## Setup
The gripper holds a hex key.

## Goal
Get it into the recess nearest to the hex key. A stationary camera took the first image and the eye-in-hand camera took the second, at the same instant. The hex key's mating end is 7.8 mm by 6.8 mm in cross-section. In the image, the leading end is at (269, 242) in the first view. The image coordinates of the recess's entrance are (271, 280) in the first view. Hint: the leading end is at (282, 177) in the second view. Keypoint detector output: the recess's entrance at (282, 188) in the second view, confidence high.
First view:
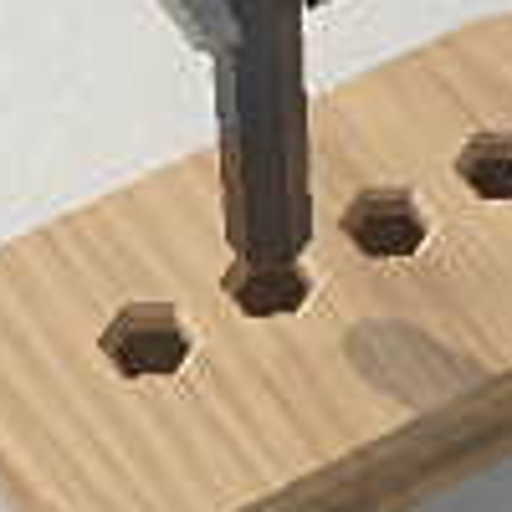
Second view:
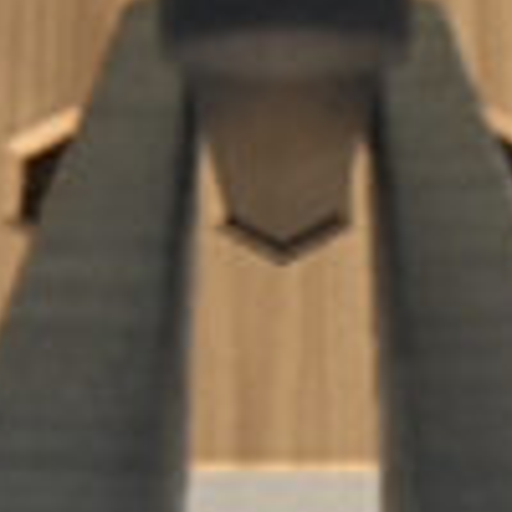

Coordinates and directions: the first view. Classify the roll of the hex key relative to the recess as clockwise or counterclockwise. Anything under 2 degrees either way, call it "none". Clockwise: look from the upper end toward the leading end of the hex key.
none

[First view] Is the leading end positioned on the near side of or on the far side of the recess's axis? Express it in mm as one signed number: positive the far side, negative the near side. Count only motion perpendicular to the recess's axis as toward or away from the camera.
0.0

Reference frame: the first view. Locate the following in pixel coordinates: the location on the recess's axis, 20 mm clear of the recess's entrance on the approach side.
(262, 134)

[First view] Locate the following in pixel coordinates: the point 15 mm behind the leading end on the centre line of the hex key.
(262, 131)

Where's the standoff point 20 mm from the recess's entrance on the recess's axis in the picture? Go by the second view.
(281, 147)

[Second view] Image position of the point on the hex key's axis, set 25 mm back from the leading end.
(282, 119)

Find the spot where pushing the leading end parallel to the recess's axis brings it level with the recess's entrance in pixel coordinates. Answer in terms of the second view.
(282, 187)

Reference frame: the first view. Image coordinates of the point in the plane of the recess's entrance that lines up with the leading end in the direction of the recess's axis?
(271, 280)
